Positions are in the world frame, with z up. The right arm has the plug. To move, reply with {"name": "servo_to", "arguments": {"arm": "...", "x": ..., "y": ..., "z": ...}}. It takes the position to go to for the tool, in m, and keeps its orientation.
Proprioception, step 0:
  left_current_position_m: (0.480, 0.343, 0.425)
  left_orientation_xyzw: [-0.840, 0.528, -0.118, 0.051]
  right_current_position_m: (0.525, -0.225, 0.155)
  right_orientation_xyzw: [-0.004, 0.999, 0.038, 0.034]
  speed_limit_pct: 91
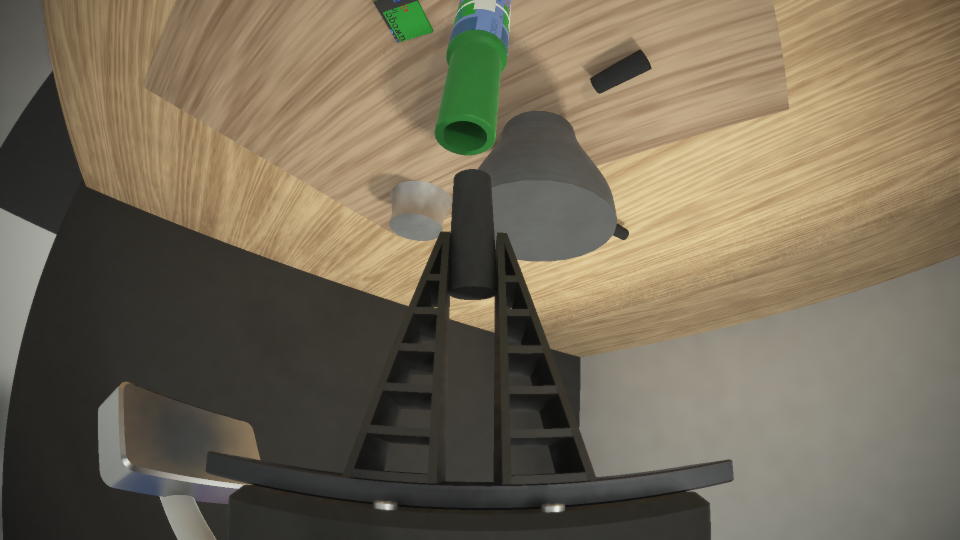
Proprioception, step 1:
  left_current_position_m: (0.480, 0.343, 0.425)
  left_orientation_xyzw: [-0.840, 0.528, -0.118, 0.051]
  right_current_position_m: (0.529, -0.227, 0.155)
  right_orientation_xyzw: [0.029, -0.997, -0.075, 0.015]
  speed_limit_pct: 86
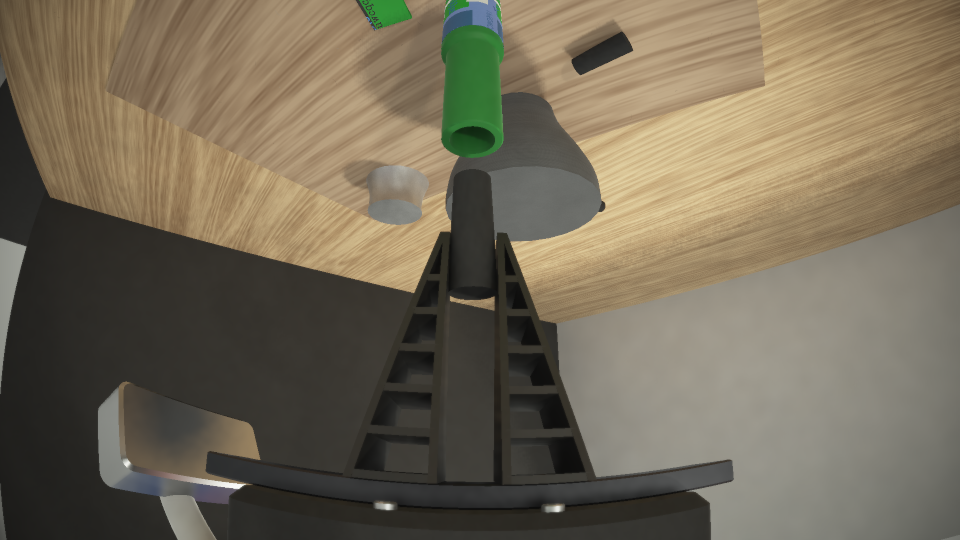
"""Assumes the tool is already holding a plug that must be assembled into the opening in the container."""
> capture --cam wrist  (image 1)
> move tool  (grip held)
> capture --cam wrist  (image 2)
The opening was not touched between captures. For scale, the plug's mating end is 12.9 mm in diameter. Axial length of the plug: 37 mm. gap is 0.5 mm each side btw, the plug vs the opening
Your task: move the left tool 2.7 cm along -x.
{"name": "servo_to", "arguments": {"arm": "left", "x": 0.453, "y": 0.343, "z": 0.425}}
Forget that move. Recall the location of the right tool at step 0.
(0.525, -0.225, 0.155)
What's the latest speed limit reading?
86%
